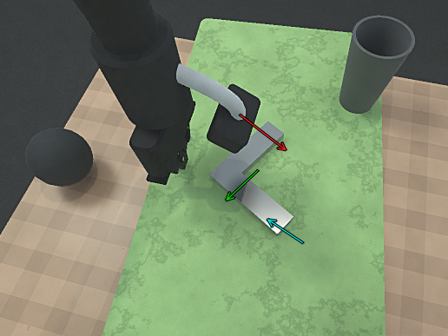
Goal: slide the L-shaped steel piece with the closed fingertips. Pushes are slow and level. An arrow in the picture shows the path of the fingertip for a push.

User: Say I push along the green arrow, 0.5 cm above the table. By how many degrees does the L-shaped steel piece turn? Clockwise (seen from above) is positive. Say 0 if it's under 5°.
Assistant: 0
